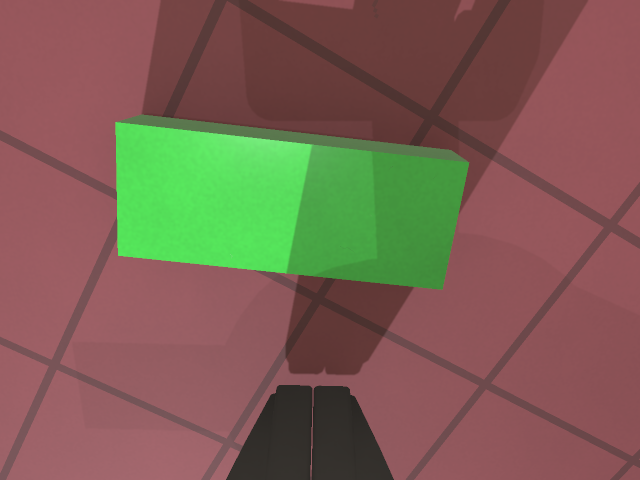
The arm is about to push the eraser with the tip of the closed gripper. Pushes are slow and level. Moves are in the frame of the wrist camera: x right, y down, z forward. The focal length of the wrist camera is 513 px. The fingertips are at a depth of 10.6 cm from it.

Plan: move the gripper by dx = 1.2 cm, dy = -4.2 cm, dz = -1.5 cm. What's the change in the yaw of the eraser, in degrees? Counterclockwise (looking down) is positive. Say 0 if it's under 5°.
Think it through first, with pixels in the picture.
The push goes from (312, 398) to (377, 188).
In the picture, it goes mostly up.
The center of mass is at (290, 201).
The push's line passes right of the center of mass.
Pushing up, right of the center of mass, turns it counterclockwise.
Answer: 32
